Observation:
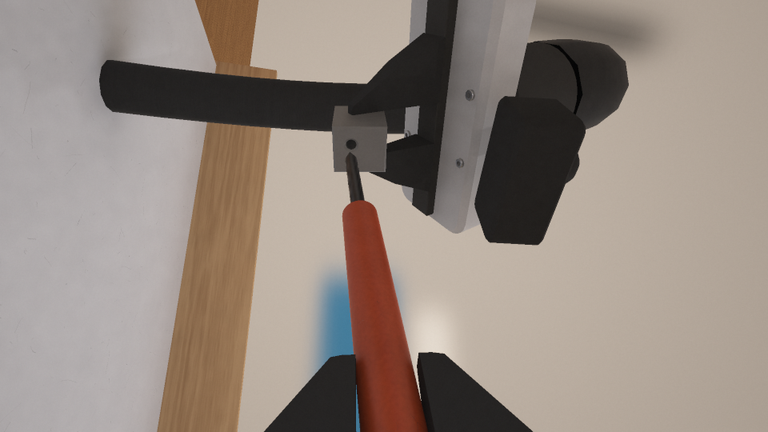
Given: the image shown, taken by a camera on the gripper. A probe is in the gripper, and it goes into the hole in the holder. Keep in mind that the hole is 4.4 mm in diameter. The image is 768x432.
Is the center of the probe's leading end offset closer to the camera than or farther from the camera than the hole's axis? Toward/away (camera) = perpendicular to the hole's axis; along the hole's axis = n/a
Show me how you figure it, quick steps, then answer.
Tip at [349, 152], hole at [351, 145]
Gap along the axis ≈ 21.8 mm
Pushed straight in, it lands at [350, 131]
Its miss has a component of 14.4 px closer to the camera
Scale that way ≈ 2.29 px/mm
Offset = 14.4 / 2.29 = 6.3 mm
Answer: closer
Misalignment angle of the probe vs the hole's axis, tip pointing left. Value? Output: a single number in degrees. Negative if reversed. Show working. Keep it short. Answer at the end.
Tip at [349, 152]
50 mm back along its center line: [363, 235]
If it were straight, that would be at [347, 237]
The difference has a component of 15.4 px right
At about 4.1 px/mm, that's 15.4 / 4.1 = 3.8 mm
Its tail end leans asin(3.8 / 50) = 4° that way, so its tip points left
Answer: +4
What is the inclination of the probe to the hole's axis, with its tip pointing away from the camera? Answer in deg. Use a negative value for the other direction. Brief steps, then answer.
If it were straight, the probe would be seen about 24° from end-on
It's seen about 24° from end-on
Its tail end leans 24 - 24 = 0°
Answer: 0
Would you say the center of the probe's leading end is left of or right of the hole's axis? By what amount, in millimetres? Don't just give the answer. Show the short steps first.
Tip at [349, 152], hole at [351, 145]
Gap along the axis ≈ 21.8 mm
Pushed straight in, it lands at [350, 131]
Its miss has a component of 0.9 px left
Scale that way ≈ 2.42 px/mm
Offset = 0.9 / 2.42 = 0.4 mm
Answer: 0.4 mm left
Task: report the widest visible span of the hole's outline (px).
11
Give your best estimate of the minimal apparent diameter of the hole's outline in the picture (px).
10
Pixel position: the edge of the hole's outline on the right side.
[356, 145]
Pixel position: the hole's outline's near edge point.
[351, 140]
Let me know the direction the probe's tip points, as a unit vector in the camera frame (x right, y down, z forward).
[-0.13, -0.55, 0.83]
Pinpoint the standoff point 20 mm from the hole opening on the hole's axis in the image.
[350, 166]
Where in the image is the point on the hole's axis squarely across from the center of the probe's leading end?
[350, 168]
